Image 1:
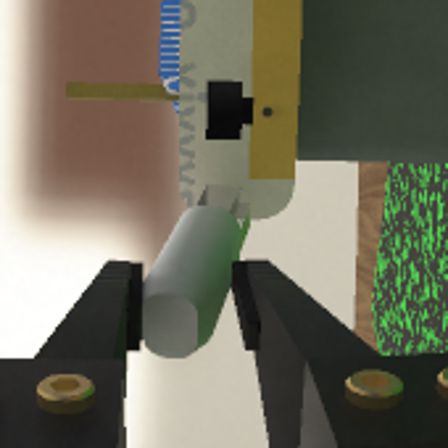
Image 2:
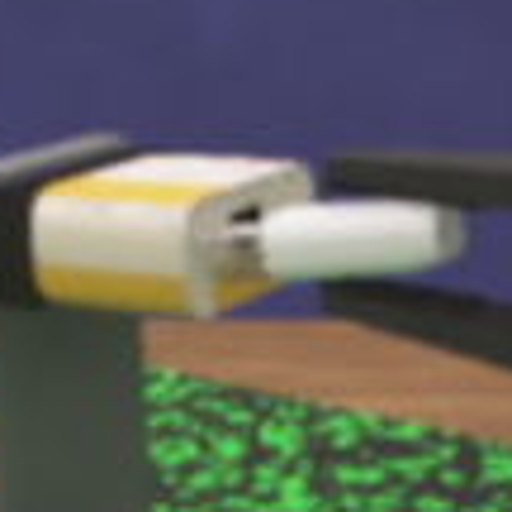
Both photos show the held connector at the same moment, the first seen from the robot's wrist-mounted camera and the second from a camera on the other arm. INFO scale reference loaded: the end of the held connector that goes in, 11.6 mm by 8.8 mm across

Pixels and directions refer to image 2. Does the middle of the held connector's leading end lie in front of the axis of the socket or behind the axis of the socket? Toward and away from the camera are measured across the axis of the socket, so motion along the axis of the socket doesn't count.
In front

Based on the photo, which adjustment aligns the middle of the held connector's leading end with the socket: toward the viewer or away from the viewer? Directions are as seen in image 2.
Away

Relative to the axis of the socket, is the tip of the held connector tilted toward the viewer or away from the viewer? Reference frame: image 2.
Away

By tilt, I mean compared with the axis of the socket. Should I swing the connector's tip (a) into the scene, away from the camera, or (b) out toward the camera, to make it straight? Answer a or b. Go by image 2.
b

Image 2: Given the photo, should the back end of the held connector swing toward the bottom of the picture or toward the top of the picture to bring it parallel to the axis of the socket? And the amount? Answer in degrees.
Down, 8 deg

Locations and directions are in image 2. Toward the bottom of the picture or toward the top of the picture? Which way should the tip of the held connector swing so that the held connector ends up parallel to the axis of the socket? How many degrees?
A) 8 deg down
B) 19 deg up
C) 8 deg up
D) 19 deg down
C

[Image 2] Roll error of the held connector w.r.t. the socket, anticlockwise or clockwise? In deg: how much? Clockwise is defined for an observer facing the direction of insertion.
0 deg
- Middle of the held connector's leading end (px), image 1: (223, 212)
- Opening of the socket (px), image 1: (224, 110)
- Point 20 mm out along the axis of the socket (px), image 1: (222, 139)
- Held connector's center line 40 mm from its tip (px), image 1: (179, 305)
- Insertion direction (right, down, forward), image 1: [0.09, -0.28, 0.96]
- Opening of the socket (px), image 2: (245, 225)
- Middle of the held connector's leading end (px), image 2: (214, 250)
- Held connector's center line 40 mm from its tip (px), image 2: (409, 233)
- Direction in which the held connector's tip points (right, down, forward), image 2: [-0.77, 0.12, 0.62]
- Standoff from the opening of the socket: 4.6 mm
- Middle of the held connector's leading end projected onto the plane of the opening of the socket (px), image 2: (193, 248)
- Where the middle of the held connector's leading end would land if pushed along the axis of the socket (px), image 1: (224, 204)

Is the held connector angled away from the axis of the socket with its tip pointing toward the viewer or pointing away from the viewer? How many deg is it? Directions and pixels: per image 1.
Toward, 1 deg
